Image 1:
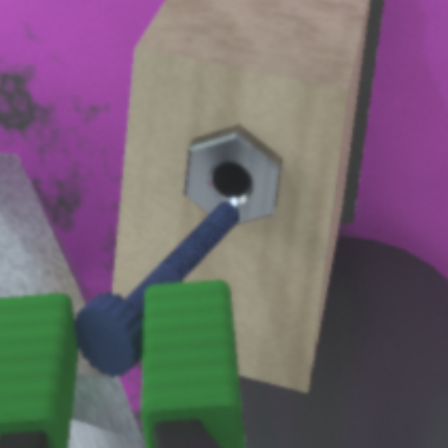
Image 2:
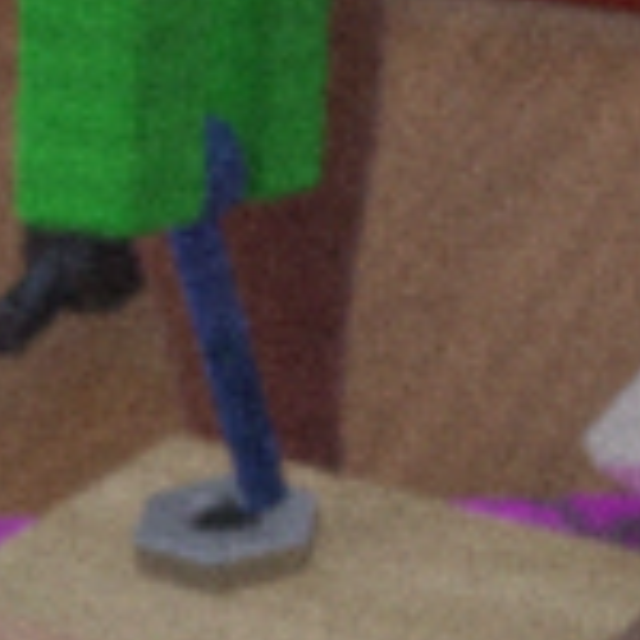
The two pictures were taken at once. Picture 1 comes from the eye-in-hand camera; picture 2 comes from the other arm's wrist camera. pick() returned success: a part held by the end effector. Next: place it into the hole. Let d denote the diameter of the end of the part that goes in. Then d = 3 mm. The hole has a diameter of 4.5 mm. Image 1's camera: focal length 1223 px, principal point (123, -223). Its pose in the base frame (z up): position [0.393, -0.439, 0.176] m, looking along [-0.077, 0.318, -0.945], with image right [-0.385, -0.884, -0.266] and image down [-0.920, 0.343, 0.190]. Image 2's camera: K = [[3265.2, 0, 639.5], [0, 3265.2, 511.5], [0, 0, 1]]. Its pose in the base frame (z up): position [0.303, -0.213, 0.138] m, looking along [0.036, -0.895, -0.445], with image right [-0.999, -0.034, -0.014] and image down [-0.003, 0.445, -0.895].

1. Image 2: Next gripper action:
Swing the part's rear end 8 degrees right and 15 degrees away from the camera, pivoting on its tip. Shift the part 0.2 cm left and 0.1 cm away from the camera. Then push it straight in.
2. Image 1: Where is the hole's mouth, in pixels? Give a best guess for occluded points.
(230, 182)
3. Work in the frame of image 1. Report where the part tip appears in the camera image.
(229, 212)
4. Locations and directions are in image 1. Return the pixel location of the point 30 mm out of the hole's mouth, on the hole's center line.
(169, 348)
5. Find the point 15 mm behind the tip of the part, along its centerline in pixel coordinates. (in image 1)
(161, 282)
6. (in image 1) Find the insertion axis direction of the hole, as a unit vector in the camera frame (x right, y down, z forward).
[0.27, -0.19, 0.95]
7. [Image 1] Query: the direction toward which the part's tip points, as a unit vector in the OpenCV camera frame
[0.54, -0.19, 0.82]
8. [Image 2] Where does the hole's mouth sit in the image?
(225, 512)
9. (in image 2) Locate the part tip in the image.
(265, 496)
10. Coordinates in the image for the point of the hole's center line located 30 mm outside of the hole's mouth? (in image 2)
(188, 37)
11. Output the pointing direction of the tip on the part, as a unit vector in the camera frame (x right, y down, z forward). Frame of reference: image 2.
[0.12, 0.73, 0.67]
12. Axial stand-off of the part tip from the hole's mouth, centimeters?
0.2 cm
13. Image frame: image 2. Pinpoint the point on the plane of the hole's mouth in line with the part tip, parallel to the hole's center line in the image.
(267, 519)
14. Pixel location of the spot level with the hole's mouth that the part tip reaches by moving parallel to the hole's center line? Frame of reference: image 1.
(231, 205)
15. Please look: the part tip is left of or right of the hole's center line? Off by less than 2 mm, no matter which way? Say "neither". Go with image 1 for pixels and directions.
neither
